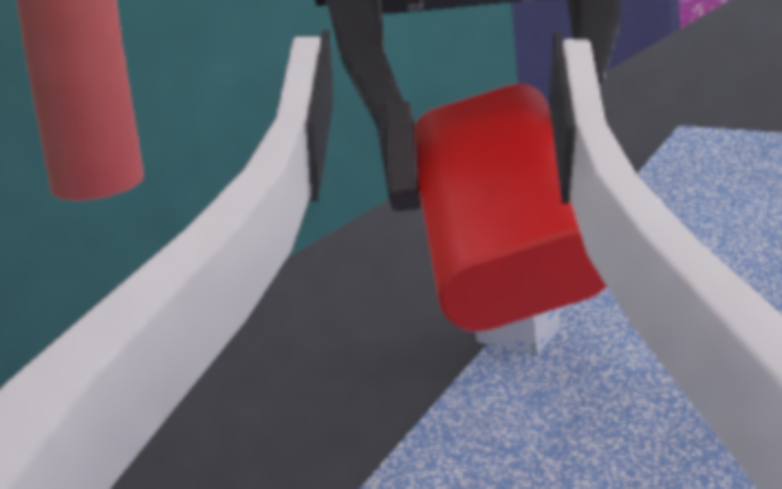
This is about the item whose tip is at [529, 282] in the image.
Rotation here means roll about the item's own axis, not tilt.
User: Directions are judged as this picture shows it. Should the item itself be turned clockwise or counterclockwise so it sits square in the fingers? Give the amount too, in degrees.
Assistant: Clockwise, 12°
